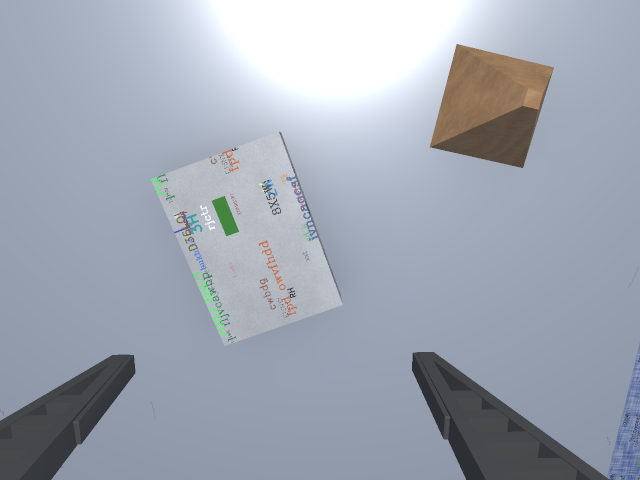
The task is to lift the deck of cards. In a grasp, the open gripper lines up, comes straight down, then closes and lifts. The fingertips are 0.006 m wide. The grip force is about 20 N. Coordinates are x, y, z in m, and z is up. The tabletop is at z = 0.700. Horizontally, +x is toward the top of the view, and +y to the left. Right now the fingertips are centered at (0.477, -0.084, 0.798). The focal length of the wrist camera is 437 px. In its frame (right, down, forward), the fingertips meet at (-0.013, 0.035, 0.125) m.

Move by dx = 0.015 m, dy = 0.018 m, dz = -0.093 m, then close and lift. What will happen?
It's held firmly, and lifts cleanly.

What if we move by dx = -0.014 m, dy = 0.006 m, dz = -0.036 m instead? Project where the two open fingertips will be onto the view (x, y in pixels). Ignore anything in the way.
(160, 350) and (372, 348)

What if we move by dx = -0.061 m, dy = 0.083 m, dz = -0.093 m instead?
(53, 385) and (207, 384)

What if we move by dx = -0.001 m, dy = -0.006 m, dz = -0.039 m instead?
(193, 315) and (404, 313)
